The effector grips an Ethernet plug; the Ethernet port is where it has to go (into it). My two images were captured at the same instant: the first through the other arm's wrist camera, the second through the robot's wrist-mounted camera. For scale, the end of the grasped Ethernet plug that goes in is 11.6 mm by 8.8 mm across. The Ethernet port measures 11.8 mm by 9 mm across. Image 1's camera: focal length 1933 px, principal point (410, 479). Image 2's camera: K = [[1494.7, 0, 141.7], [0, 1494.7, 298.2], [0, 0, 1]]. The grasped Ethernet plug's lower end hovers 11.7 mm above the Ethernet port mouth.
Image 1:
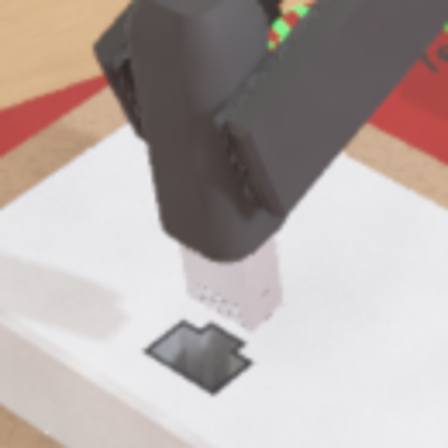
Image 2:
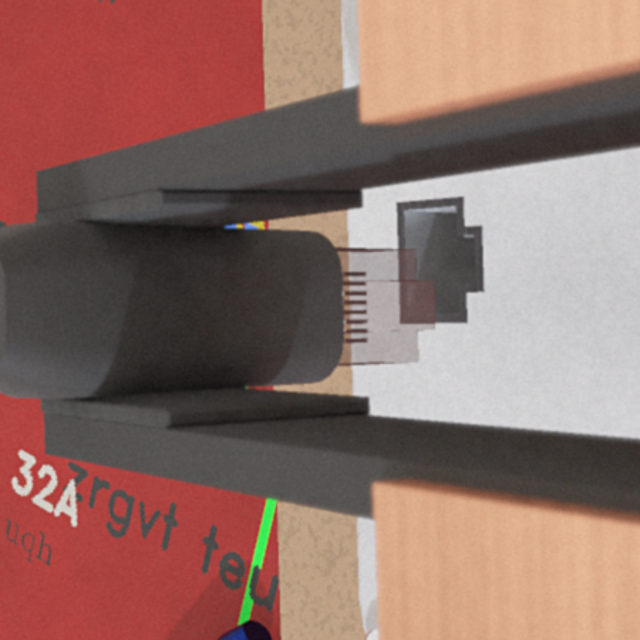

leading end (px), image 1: (235, 300)
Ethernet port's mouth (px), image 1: (198, 357)
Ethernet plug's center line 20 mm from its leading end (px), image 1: (220, 192)
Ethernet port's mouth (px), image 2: (431, 261)
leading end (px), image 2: (394, 306)
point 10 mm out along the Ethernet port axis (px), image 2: (378, 261)
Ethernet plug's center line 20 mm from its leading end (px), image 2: (257, 308)
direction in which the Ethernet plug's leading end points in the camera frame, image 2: [0.76, 0.00, 0.65]
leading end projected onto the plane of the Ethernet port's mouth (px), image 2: (455, 304)
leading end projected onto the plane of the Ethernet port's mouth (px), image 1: (238, 361)
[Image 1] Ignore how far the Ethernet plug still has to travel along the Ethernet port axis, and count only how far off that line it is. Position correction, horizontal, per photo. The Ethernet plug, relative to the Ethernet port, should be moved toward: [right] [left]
Left
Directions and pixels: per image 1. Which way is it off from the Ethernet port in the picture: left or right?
Right
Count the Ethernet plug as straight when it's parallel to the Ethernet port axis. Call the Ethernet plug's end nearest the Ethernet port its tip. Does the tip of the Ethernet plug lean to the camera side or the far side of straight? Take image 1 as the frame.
It leans to the far side, by 3.1°.
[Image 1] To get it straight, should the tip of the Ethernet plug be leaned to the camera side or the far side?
Lean it 3.1° to the camera side.
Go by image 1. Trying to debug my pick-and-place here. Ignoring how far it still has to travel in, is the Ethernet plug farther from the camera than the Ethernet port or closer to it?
Closer
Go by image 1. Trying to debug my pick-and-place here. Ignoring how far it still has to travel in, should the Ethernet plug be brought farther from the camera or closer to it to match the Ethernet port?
Farther
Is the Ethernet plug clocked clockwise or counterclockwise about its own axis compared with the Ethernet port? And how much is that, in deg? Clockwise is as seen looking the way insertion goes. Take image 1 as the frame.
0.0°
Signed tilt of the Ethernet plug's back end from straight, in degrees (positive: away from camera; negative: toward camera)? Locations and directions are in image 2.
+5.0°
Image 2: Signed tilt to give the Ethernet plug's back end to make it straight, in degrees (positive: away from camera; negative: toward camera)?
-5.0°
